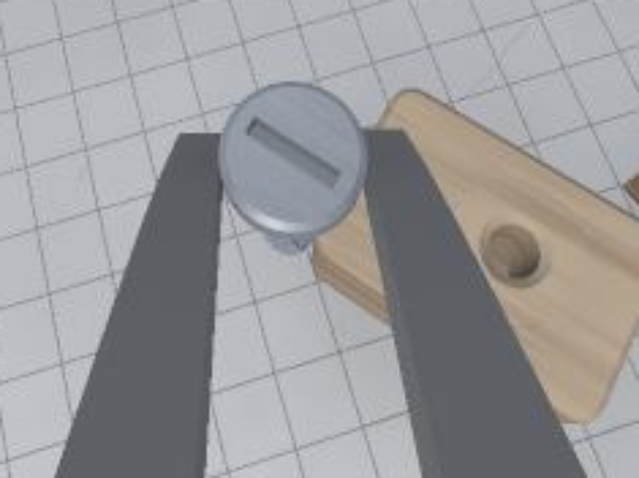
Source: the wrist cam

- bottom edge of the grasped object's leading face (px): [290, 254]
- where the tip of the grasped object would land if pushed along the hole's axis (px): [288, 248]
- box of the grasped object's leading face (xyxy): [262, 197, 316, 254]
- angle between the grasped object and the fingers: 41 deg
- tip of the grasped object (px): [289, 225]

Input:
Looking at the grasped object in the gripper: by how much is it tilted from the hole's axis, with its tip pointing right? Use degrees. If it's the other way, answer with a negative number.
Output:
0

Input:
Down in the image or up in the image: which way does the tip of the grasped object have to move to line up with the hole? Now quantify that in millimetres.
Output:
down, 0.6 mm
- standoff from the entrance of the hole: 25.6 mm
